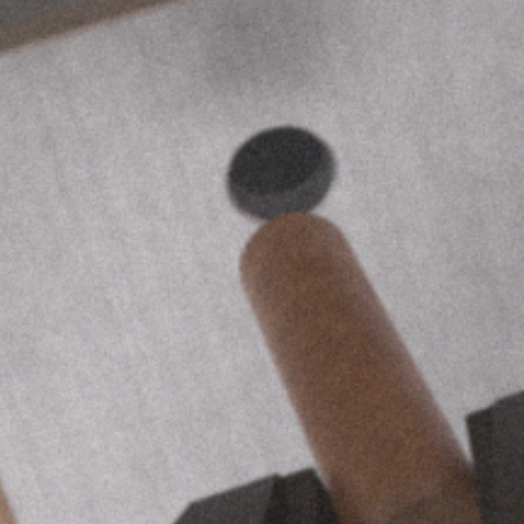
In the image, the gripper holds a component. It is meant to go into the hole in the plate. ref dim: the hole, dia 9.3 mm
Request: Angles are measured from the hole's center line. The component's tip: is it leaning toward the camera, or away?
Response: away
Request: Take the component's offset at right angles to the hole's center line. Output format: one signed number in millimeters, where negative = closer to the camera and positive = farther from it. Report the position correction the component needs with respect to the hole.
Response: 4.9
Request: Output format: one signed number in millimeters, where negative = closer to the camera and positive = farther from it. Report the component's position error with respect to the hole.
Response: -4.9
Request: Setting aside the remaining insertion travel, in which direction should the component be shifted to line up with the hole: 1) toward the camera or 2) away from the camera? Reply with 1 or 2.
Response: 2
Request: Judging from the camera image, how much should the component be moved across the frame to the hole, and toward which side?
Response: 1.3 mm toward the right
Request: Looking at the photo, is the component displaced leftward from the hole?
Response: Yes
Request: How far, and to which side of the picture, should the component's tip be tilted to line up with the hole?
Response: 4° to the right
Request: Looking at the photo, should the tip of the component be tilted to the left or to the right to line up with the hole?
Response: To the right.
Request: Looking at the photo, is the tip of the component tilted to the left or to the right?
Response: To the left.
